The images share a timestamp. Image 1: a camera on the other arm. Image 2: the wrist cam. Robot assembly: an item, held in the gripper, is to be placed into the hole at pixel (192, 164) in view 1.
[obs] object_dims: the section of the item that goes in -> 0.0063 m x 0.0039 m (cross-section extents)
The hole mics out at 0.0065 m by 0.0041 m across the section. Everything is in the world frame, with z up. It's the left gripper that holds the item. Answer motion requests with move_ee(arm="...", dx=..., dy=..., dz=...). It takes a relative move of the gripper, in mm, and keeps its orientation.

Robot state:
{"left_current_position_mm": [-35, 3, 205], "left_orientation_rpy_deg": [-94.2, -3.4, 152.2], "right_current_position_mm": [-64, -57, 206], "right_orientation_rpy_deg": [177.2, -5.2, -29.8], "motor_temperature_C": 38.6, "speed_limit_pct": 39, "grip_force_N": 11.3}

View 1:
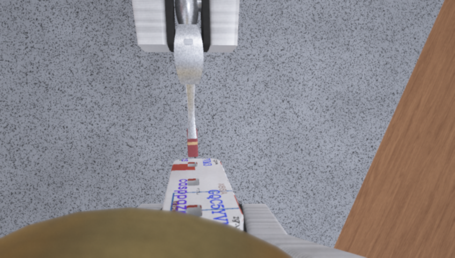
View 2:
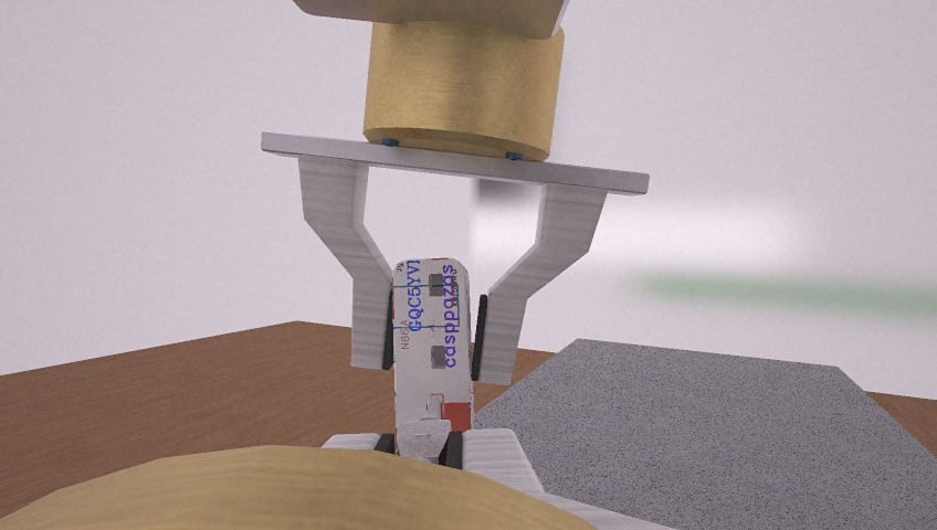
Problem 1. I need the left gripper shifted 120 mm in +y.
move_ee(arm="left", dx=0, dy=120, dz=0)
